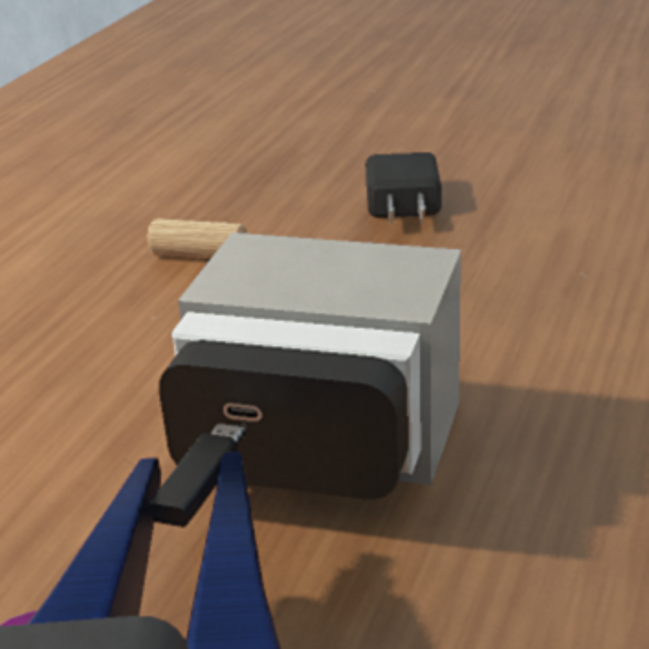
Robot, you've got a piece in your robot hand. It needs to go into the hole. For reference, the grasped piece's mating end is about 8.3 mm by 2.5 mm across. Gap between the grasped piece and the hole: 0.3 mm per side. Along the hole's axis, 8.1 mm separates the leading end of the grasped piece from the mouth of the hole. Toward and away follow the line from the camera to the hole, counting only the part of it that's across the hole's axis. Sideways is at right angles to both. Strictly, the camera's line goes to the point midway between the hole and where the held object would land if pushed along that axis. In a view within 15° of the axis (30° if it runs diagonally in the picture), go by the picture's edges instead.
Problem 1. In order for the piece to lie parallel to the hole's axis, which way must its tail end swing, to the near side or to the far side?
near side
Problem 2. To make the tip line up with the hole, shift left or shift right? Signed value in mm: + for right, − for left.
0.2
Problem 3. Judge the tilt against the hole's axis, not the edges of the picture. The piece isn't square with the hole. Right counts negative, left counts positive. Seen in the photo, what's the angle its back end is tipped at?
3.8°
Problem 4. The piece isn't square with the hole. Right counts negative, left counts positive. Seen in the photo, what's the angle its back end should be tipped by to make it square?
-3.8°
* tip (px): [231, 428]
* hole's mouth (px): [242, 412]
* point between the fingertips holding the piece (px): [192, 463]
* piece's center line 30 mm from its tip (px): [179, 499]
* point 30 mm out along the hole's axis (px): [202, 478]
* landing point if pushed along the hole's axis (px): [241, 412]
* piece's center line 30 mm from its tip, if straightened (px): [189, 498]
